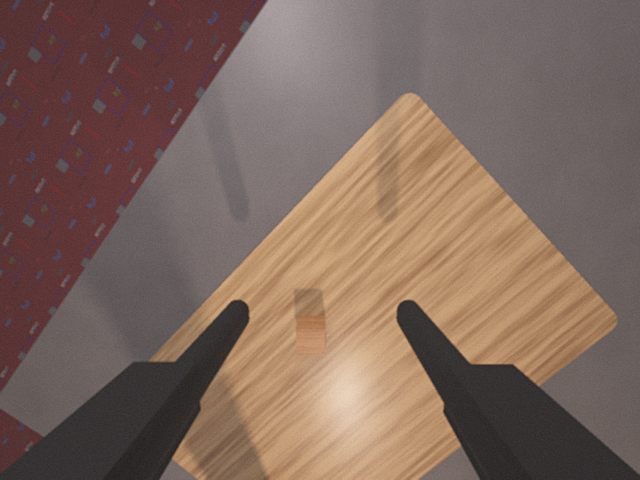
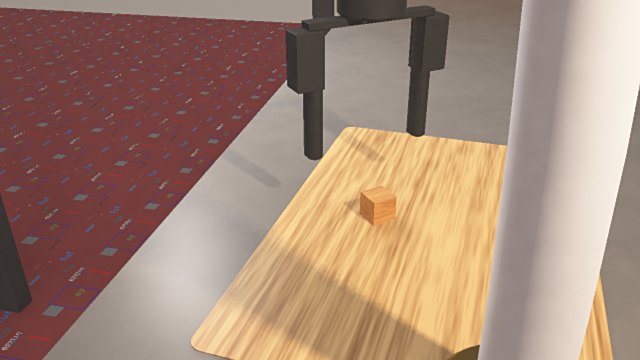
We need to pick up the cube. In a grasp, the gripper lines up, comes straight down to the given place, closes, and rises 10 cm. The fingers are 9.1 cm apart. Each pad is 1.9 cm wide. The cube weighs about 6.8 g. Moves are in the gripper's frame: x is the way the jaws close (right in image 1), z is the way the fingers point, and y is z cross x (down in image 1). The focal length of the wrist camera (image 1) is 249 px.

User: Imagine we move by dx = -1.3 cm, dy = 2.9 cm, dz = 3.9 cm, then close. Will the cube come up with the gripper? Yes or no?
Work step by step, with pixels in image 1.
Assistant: Open fingertips: (250, 325) and (364, 326)
Their height above the table: 1.3 cm
Way in: clear.
The fingers overlap it by 1.0 cm from their tips.
Width at the pads: 2.2 cm
Once gripped, the pads press on it head-on.
Weight: about 6.8 g
Center of mass: (311, 334), 0.7 cm horizontally from the middle of where it's gripped
The pads can hold that.
Answer: Yes

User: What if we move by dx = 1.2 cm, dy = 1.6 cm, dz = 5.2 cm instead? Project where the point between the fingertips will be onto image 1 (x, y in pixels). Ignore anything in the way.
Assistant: (337, 303)

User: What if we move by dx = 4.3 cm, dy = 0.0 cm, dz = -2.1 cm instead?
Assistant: (401, 331)

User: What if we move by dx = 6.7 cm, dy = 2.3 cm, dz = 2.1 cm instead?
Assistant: (417, 330)

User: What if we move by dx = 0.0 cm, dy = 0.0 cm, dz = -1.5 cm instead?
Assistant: (322, 325)

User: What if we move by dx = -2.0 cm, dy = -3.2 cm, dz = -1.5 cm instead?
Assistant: (285, 269)

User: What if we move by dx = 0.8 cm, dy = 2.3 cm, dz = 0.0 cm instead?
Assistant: (334, 347)

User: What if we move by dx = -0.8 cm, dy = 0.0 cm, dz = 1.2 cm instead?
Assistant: (310, 304)

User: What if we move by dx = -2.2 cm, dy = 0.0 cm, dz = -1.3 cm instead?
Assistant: (284, 323)
